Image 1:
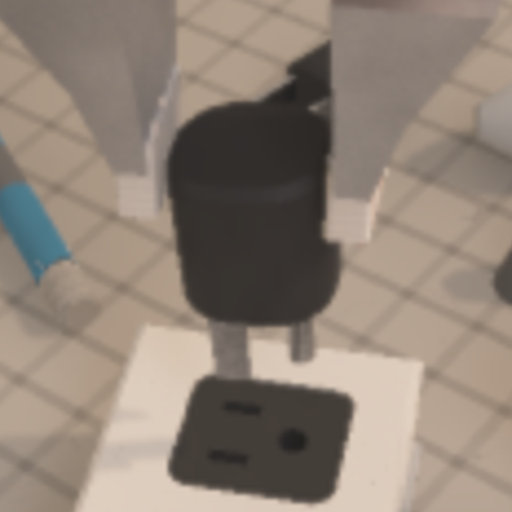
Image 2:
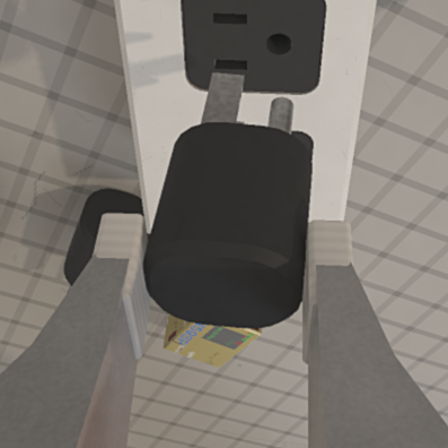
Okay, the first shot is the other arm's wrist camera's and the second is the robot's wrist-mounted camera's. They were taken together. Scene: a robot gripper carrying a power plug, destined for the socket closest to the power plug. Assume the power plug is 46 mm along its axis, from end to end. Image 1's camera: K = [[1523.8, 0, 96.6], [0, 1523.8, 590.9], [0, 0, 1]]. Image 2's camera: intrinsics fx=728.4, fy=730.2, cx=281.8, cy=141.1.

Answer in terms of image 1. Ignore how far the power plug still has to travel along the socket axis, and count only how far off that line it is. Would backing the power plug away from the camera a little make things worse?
Yes
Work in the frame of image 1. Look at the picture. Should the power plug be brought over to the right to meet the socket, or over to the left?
left
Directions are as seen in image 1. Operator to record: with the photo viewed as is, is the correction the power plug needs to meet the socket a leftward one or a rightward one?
Leftward
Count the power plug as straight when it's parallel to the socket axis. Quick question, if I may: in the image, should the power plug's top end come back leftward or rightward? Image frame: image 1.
It should come back 5° rightward.
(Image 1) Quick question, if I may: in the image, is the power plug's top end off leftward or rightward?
It is off 5° leftward.
